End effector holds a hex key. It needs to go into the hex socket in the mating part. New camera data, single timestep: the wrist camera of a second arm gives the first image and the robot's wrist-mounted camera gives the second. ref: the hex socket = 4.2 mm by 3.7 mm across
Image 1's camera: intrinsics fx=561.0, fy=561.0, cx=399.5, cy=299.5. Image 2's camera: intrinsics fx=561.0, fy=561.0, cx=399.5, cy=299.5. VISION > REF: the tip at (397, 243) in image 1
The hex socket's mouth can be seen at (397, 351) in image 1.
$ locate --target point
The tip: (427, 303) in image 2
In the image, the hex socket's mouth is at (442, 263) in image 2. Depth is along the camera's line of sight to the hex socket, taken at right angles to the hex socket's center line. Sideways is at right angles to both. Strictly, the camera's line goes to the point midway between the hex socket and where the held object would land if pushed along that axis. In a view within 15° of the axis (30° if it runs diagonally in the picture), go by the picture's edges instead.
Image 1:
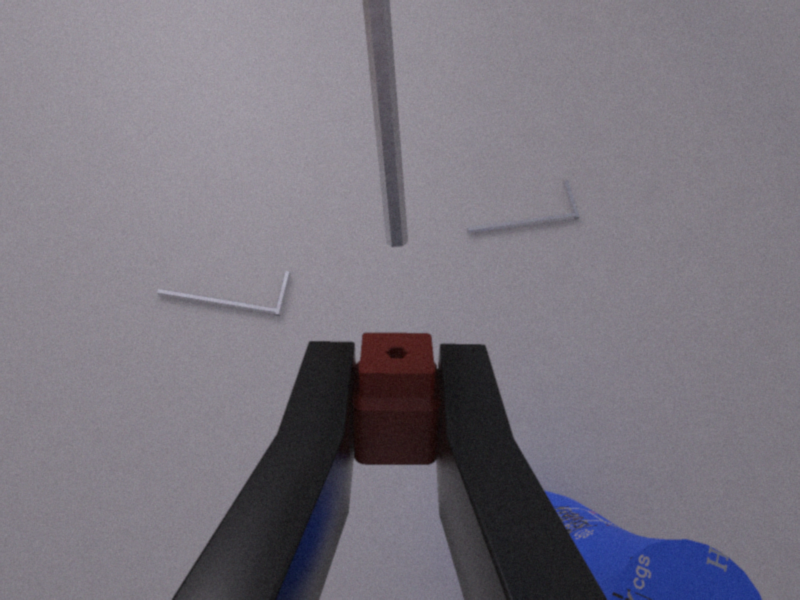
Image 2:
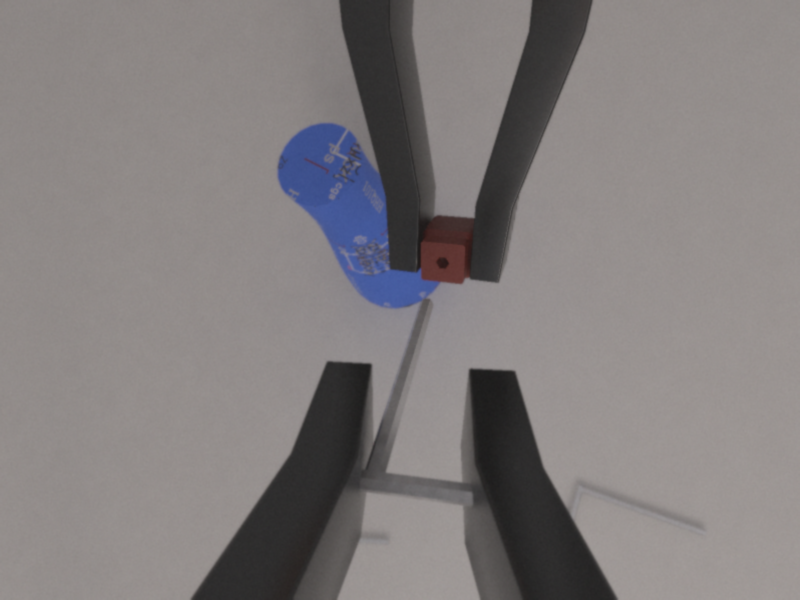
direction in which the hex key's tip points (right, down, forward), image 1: [0.08, 0.86, 0.50]
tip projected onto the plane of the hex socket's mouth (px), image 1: (395, 341)
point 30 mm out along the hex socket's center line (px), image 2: (418, 305)
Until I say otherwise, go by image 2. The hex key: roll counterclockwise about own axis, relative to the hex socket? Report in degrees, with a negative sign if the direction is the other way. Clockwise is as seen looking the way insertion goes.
0
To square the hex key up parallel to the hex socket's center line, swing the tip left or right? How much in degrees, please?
right, 5°
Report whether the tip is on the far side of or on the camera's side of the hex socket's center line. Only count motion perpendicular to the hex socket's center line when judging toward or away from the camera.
far side
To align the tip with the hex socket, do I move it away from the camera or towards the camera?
towards
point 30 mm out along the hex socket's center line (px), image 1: (399, 206)
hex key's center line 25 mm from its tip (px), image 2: (412, 349)
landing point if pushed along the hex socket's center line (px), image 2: (442, 273)
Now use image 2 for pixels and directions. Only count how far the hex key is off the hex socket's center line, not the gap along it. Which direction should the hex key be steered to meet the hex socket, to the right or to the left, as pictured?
It should be steered to the left.
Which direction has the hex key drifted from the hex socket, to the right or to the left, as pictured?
It has drifted to the right.
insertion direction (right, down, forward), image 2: [0.28, -0.44, 0.85]
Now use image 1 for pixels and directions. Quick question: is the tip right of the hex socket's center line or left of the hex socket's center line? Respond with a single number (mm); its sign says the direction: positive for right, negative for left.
-0.3
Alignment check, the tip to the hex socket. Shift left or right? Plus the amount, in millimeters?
right, 0.3 mm
